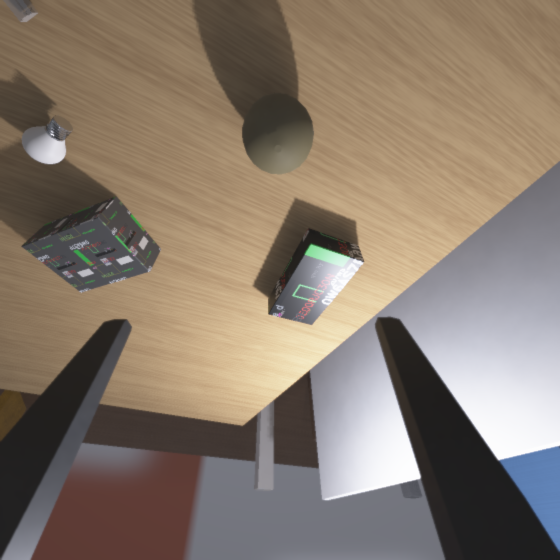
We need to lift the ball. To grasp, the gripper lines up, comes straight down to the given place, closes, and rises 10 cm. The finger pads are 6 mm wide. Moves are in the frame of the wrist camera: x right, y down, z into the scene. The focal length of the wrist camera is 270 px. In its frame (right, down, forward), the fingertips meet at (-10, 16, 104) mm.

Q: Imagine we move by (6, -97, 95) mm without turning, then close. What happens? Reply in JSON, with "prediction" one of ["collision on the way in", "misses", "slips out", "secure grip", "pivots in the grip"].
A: {"prediction": "misses"}

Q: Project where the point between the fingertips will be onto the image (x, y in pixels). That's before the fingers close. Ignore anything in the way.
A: (274, 170)

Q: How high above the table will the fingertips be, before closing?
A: 62 mm

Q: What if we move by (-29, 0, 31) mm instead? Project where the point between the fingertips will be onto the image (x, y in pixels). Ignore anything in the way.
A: (201, 311)

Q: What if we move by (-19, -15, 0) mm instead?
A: (203, 283)
